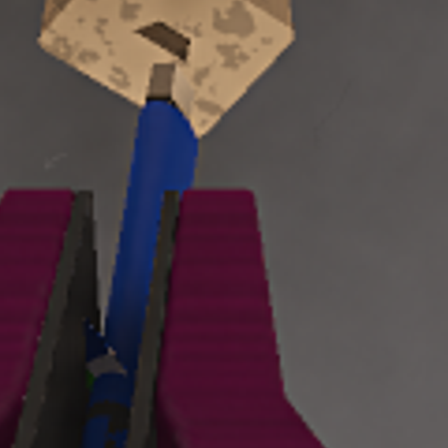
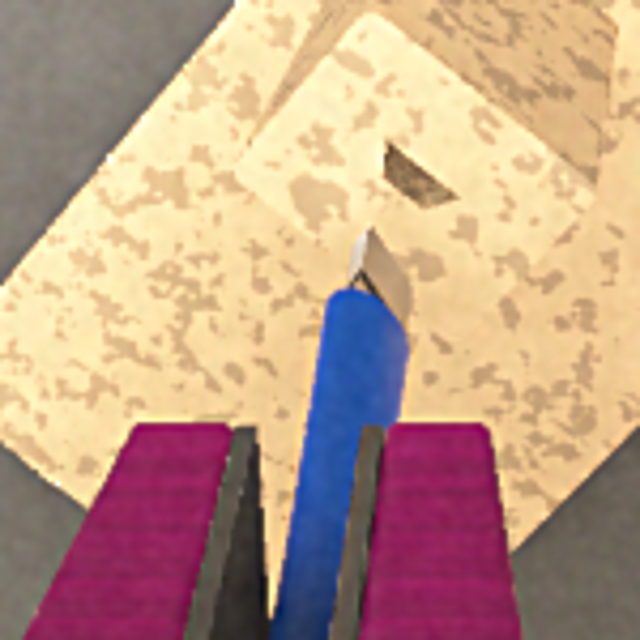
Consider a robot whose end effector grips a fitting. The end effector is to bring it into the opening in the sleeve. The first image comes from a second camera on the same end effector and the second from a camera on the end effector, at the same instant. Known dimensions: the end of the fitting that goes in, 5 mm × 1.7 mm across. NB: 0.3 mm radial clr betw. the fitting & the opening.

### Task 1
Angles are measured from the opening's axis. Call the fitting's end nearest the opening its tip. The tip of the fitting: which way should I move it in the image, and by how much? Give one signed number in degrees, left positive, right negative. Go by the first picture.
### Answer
5°

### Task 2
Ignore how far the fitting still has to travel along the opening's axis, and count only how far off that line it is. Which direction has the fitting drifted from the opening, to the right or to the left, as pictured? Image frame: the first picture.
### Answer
It has drifted to the right.

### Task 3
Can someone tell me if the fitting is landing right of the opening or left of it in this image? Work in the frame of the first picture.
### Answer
It's landing right of it.

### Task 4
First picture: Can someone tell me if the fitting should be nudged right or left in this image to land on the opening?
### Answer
It should be nudged left.

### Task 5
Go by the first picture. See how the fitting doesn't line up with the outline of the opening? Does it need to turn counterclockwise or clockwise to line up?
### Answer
counterclockwise

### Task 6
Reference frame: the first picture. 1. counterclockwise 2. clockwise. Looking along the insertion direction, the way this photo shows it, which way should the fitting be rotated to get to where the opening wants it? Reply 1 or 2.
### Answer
1

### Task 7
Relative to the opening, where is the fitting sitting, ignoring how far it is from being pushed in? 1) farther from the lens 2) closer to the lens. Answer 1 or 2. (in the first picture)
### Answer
2

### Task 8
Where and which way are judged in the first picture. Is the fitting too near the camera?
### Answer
Yes

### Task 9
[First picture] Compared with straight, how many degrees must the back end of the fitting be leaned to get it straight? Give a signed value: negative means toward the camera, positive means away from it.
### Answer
+4°

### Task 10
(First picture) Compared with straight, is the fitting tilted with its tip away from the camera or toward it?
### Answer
It's tilted with its tip away from the camera.

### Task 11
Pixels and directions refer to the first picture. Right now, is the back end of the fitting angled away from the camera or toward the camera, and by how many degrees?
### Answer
Toward the camera, 4 degrees
